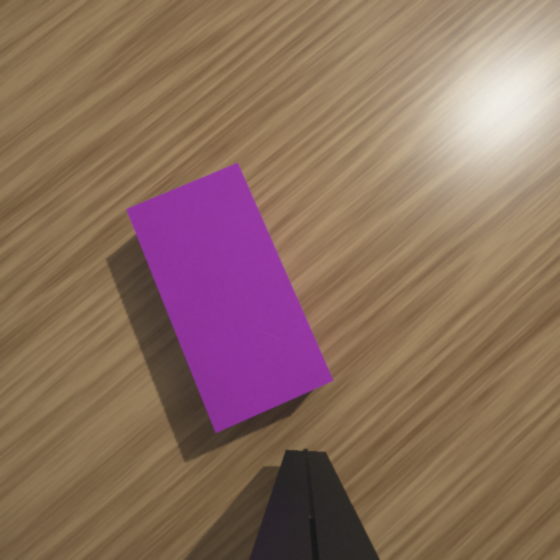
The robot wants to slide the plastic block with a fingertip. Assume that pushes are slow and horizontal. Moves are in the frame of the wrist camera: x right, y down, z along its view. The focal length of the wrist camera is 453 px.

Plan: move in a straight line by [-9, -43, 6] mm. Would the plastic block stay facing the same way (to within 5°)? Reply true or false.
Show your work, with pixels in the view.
The push goes from [304, 469] to [280, 346].
In the view, it goes mostly up.
The center of mass is at [231, 295].
The push's line passes right of the center of mass.
Pushing up, right of the center of mass, turns it counterclockwise.
Answer: false
